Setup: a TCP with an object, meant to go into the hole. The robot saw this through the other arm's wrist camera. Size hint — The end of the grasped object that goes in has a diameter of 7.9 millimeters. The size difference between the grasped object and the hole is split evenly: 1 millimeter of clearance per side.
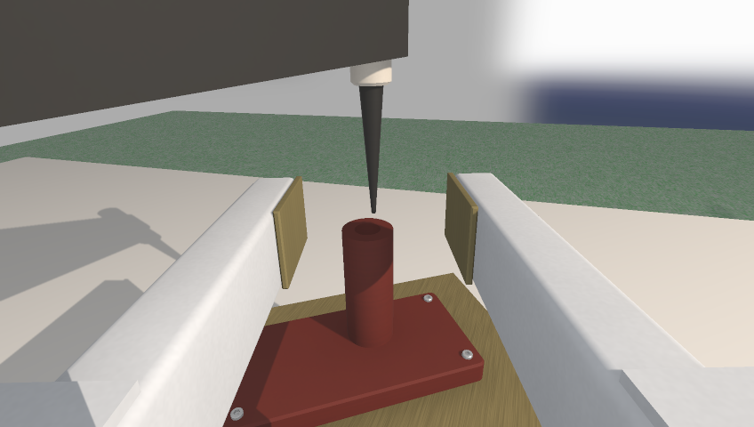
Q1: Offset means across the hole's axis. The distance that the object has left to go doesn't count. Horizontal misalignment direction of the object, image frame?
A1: right
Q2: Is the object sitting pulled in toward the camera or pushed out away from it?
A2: Pulled in toward the camera, 2.0 mm.
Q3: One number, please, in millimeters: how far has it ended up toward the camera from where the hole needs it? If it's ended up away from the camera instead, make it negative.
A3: +2.0 mm
